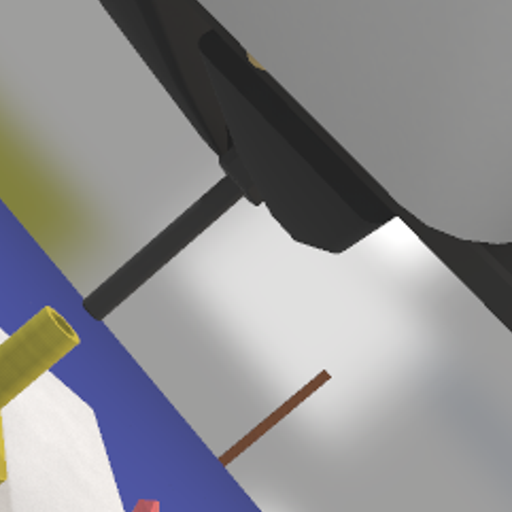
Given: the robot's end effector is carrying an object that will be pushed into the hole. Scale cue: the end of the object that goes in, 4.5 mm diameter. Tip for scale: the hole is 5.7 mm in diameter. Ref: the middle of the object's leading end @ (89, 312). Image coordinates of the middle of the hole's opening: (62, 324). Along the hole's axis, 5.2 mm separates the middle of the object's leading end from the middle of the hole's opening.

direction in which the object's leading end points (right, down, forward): [-0.76, 0.65, 0.05]
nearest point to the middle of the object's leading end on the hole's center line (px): (86, 304)
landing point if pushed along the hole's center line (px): (66, 332)

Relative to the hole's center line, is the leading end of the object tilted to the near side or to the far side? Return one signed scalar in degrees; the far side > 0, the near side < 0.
+1

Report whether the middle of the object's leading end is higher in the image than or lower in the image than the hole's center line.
lower
